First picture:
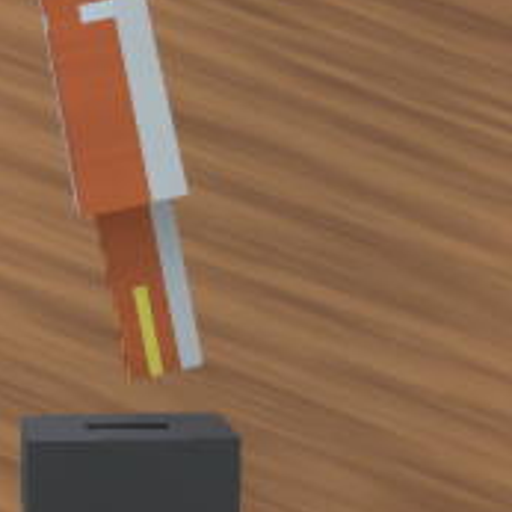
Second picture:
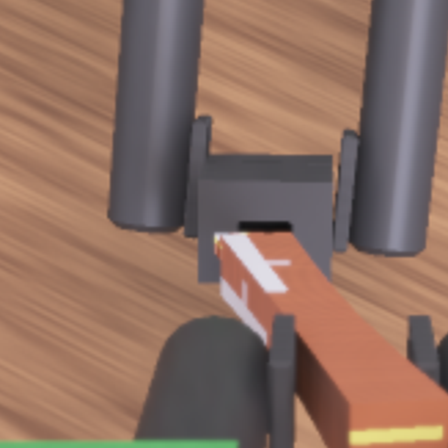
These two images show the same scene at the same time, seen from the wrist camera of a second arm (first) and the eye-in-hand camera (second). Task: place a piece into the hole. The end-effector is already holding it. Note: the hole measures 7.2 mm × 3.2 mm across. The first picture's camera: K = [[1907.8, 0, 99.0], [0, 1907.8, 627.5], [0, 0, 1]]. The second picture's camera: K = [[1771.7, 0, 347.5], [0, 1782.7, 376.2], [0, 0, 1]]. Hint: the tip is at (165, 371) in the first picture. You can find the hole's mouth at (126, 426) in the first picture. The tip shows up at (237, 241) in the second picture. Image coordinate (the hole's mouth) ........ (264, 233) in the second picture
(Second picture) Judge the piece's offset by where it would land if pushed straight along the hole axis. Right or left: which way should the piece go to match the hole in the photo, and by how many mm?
Right, 3.3 mm
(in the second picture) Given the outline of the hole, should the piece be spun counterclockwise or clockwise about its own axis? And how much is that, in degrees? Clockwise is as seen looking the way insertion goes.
Clockwise, 1°
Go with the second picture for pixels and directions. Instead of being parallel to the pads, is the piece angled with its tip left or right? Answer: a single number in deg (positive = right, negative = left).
-12
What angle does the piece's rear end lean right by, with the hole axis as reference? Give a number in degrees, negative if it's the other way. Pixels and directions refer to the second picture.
12
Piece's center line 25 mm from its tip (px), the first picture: (104, 70)
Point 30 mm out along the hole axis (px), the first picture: (126, 58)
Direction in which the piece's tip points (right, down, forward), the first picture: [0.20, 0.94, 0.28]
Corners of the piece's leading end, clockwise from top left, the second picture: (213, 233), (262, 231), (262, 249), (213, 250)
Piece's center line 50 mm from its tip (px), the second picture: (313, 335)
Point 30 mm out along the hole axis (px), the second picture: (255, 284)
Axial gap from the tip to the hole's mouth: 4.6 mm
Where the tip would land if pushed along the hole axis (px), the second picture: (239, 234)
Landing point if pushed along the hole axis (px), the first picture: (164, 425)
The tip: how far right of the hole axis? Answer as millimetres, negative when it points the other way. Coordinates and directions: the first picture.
3.2
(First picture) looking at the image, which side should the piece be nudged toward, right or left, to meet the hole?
left
